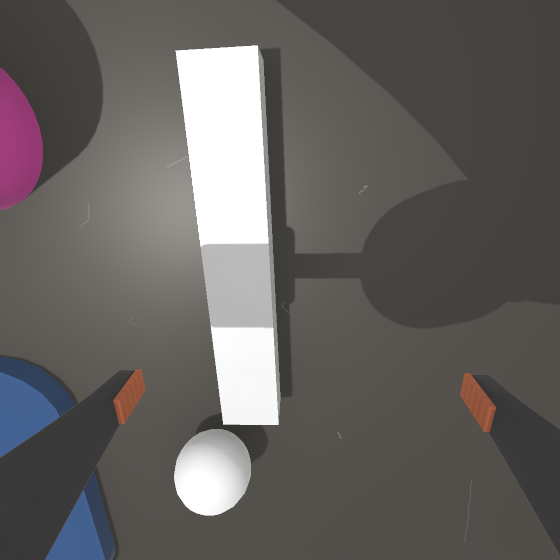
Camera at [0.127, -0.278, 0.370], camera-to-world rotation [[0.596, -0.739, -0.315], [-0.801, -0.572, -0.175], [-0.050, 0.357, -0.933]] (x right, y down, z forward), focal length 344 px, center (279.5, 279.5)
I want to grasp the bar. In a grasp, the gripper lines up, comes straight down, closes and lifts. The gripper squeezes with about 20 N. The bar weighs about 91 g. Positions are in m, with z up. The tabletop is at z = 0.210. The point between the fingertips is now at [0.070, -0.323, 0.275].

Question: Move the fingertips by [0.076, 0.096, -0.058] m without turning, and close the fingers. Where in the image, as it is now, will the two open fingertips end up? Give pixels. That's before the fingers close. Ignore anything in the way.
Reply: [81, 24] and [362, 12]

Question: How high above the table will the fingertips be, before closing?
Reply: 0.007 m

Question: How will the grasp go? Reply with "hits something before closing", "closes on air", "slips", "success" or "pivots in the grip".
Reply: closes on air

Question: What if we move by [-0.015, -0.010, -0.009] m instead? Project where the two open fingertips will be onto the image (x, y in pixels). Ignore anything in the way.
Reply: [157, 402] and [437, 408]

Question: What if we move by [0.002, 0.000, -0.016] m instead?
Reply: [164, 348] and [447, 351]

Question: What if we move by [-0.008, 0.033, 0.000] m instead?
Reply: [47, 343] and [368, 346]

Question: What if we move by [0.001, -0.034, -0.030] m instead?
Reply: [241, 374] and [489, 378]
